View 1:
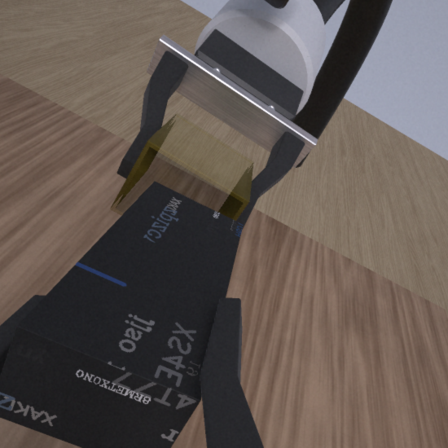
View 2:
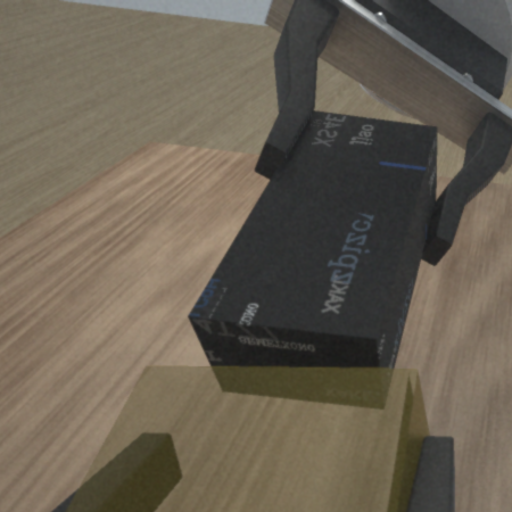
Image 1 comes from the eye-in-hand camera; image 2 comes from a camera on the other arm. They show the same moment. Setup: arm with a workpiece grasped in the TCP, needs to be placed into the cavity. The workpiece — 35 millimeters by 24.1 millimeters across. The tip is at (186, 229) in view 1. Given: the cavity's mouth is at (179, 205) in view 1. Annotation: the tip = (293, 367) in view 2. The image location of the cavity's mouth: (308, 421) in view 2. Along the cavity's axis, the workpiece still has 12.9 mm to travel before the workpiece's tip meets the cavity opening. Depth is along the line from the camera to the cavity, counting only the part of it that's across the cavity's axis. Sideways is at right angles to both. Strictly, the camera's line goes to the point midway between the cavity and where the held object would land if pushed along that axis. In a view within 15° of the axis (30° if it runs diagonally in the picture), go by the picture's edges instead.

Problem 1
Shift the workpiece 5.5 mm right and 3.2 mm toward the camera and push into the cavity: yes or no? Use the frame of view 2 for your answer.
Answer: No. Swing the workpiece's rear end 3 degrees left, pivoting on its tip. Roll it 6 degrees clockwise, as seen from its rear end. Then make that move, and push it straight in.

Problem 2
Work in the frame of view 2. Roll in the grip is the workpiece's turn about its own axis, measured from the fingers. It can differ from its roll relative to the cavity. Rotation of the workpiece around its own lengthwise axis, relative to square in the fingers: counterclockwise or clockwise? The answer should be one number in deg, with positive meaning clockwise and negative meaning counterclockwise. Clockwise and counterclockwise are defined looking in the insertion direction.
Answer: 28
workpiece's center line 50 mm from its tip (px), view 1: (141, 313)
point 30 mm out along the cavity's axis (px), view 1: (161, 242)
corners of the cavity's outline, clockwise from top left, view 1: (149, 146), (243, 203), (205, 257), (115, 208)
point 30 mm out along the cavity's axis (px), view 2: (341, 304)
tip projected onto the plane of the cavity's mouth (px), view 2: (275, 422)
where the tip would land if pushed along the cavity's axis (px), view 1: (192, 215)
